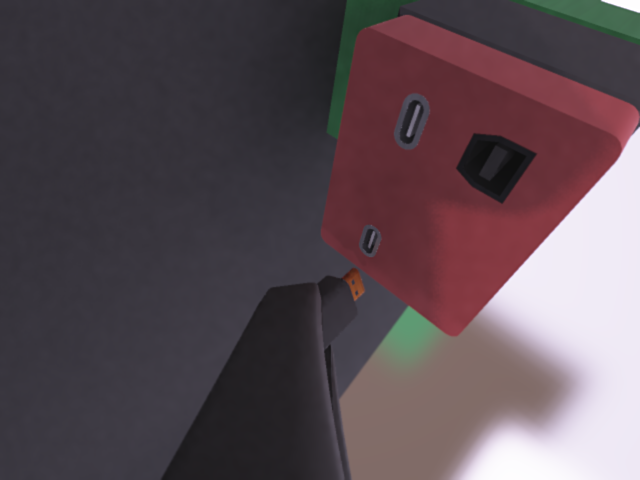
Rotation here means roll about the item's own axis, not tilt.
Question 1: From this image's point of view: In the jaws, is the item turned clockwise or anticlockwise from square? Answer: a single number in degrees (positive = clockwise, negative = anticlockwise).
-11

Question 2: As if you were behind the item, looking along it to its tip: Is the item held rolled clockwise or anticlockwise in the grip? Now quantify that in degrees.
Anticlockwise, 11°

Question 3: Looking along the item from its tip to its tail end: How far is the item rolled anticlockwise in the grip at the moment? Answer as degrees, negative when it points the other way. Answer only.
-11

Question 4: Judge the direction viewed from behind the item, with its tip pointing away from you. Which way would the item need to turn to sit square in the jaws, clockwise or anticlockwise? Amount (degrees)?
Clockwise, 11°
